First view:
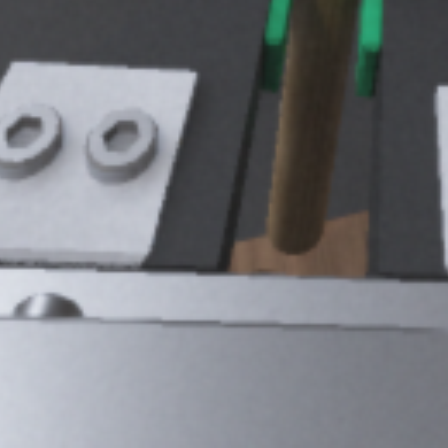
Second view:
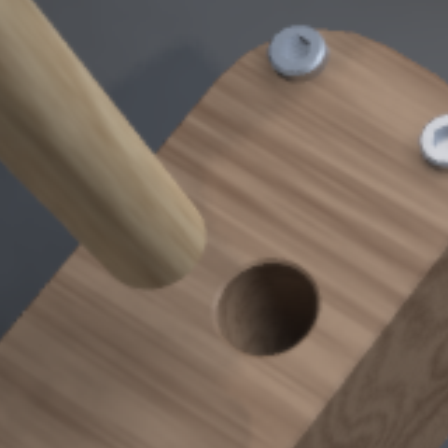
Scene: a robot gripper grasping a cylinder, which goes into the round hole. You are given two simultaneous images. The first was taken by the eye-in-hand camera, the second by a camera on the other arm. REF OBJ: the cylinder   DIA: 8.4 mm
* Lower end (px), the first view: x=296, y=225
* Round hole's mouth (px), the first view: x=261, y=303
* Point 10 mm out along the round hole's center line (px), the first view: x=266, y=259
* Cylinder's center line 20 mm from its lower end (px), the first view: x=309, y=122
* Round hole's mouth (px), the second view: x=266, y=307
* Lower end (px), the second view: x=153, y=240
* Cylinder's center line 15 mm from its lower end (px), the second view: x=80, y=157
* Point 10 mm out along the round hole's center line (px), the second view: x=230, y=261
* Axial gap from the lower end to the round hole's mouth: 18.7 mm
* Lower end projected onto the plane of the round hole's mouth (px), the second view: x=227, y=330
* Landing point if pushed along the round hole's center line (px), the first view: x=286, y=307
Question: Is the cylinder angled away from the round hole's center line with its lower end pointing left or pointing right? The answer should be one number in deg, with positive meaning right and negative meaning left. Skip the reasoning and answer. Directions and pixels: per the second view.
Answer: -1
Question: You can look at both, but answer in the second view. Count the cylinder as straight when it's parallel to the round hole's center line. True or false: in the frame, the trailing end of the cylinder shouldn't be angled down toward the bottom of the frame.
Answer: True
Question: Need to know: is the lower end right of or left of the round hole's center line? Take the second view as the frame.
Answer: Left
